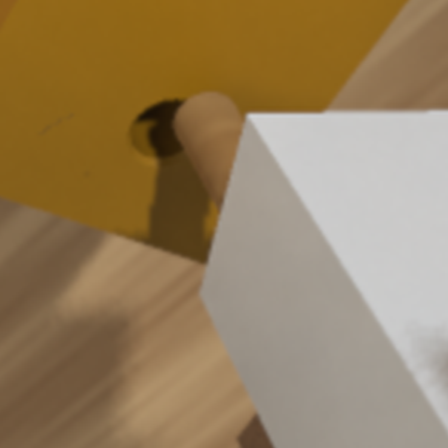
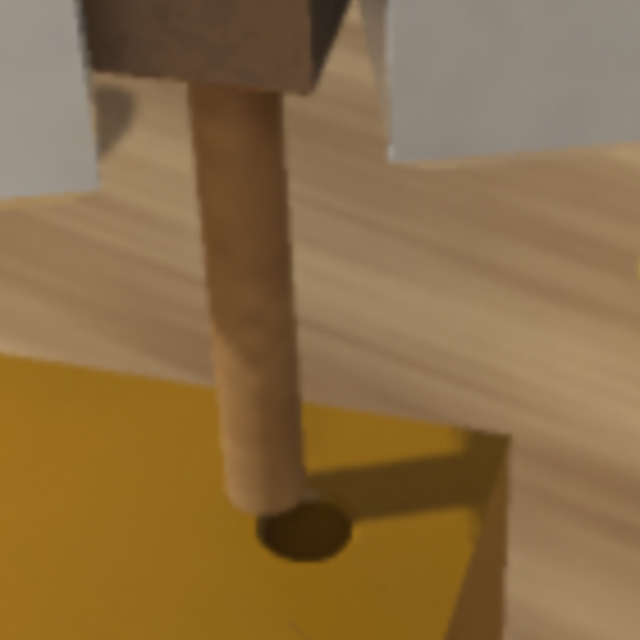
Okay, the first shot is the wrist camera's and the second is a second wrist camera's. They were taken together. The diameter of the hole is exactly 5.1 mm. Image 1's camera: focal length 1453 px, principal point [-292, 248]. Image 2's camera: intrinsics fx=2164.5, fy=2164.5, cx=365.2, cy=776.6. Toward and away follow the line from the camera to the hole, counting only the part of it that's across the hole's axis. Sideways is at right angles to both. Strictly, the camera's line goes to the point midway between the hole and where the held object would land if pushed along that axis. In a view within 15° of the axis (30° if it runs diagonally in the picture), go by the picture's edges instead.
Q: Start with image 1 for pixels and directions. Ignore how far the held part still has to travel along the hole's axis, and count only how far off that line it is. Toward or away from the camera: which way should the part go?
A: Away from the camera

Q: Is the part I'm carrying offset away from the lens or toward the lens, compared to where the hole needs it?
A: It's offset toward the lens.
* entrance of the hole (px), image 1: [167, 133]
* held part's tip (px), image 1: [203, 116]
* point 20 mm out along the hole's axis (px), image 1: [258, 302]
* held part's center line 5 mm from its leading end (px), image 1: [225, 153]
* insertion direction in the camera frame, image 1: [-0.04, -0.60, 0.80]
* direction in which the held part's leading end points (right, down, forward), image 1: [-0.04, -0.60, 0.80]
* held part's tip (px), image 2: [267, 491]
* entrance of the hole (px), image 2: [308, 525]
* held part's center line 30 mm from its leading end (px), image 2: [228, 14]
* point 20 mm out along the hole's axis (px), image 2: [290, 234]
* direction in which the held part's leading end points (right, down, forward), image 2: [0.02, 0.63, 0.78]
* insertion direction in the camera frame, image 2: [0.02, 0.63, 0.78]
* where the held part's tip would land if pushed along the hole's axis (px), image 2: [268, 505]
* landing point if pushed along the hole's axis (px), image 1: [198, 108]

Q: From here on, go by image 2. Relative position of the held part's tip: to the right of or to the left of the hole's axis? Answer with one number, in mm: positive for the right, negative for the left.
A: -2.2
